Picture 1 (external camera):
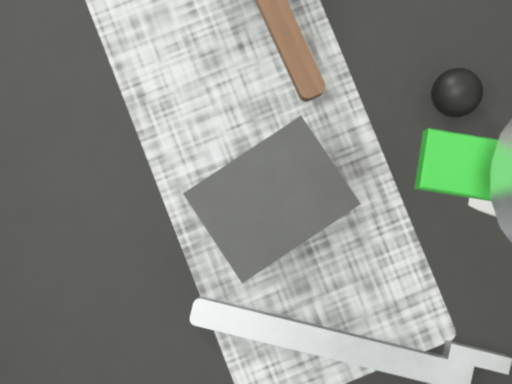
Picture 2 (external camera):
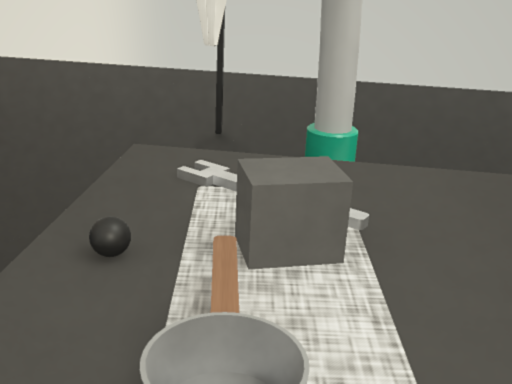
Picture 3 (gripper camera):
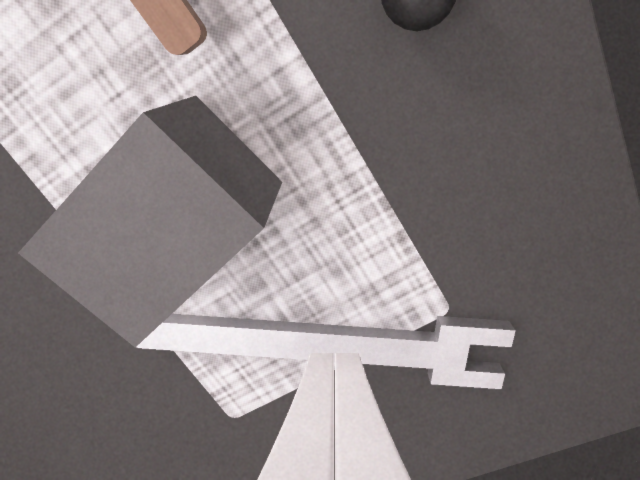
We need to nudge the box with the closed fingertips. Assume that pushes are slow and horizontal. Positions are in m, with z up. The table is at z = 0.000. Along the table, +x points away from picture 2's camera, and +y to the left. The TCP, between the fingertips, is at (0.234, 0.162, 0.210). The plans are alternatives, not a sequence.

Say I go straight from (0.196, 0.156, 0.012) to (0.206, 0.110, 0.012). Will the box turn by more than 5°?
Yes

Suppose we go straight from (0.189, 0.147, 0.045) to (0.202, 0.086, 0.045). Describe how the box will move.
It slides, and turns clockwise by about 15° (seen from above).

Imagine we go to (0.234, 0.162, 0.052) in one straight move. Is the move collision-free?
Yes

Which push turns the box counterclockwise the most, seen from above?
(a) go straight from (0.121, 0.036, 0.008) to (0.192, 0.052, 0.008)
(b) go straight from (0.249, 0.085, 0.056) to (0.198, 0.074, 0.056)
(a)
